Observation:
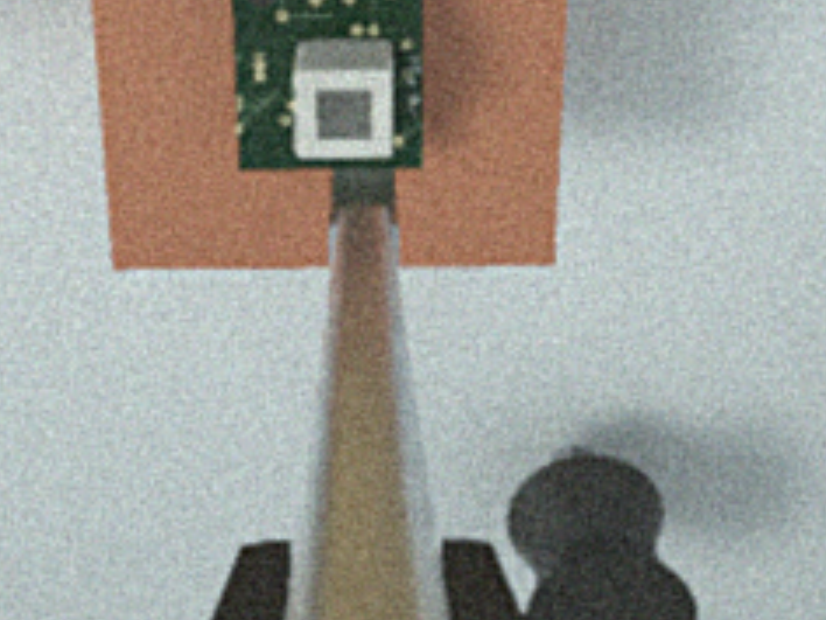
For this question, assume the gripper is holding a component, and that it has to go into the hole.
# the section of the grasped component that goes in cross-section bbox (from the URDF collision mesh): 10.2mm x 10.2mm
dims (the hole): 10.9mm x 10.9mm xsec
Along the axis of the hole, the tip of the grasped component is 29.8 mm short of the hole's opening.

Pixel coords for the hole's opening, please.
(343, 114)
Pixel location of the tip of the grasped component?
(363, 196)
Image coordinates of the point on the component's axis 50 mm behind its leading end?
(365, 459)
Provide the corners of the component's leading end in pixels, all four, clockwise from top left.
(333, 170), (393, 170), (393, 222), (334, 223)
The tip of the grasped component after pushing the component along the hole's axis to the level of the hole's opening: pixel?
(362, 103)
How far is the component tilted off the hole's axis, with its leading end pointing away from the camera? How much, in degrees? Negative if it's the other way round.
0
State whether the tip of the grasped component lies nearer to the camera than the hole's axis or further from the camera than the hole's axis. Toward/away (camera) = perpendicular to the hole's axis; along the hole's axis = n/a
nearer
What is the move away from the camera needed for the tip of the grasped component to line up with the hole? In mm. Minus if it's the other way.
2.4
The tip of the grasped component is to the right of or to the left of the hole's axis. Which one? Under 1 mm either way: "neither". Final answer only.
right
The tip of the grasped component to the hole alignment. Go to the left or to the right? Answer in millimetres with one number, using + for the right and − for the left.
-3.6
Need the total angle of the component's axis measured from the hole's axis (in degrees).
0 degrees
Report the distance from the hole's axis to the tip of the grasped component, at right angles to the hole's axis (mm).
4.4 mm
